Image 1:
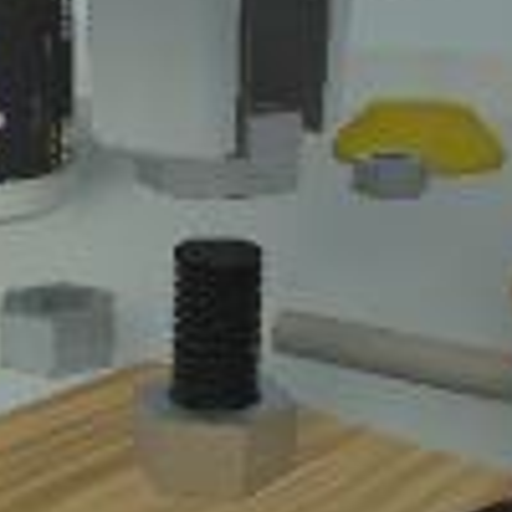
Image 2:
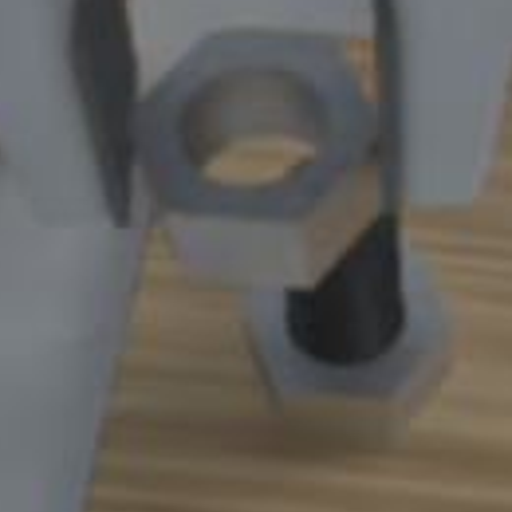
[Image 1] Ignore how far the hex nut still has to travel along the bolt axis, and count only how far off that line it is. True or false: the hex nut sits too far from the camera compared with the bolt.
True
